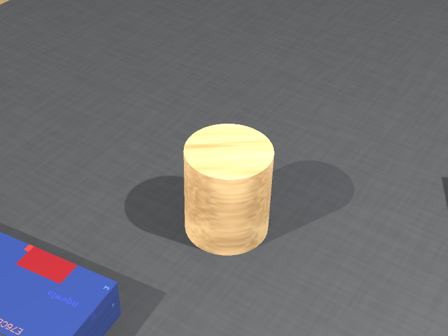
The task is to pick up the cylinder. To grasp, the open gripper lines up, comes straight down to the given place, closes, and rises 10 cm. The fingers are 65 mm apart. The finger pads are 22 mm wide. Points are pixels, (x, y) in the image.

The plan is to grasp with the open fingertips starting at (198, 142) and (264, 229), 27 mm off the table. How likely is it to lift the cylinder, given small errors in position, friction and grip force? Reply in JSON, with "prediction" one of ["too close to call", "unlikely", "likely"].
{"prediction": "likely"}
